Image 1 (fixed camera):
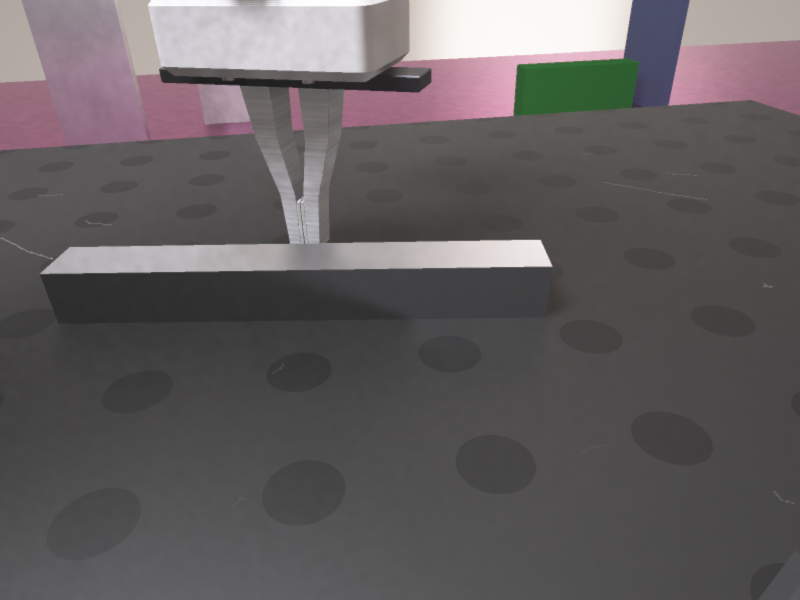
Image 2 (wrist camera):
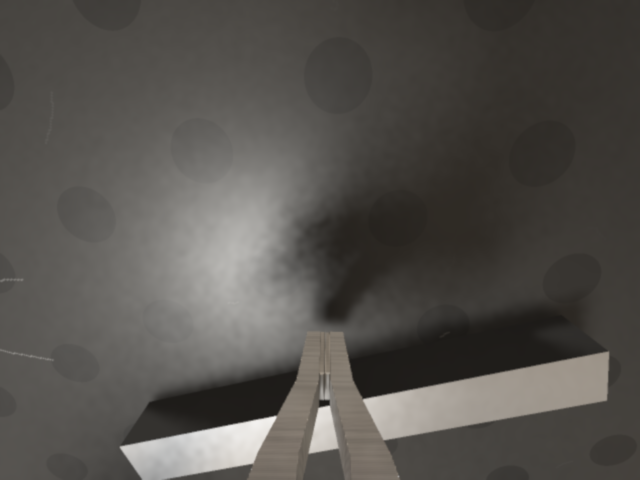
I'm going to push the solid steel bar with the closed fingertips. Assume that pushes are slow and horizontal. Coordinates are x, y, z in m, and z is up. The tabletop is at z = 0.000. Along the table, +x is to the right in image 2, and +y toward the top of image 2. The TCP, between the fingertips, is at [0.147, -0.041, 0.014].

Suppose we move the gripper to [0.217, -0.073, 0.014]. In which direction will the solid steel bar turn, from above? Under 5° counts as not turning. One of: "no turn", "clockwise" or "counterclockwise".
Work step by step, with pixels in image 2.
The push goes from [325, 343] to [479, 404].
In image 2, it goes mostly right.
The center of mass is at [347, 401].
The push's line passes above the center of mass.
Pushing right, above the center of mass, turns it clockwise.
Answer: clockwise

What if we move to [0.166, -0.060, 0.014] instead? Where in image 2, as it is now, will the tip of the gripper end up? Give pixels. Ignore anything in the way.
[367, 378]

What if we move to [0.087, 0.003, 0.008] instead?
[175, 240]
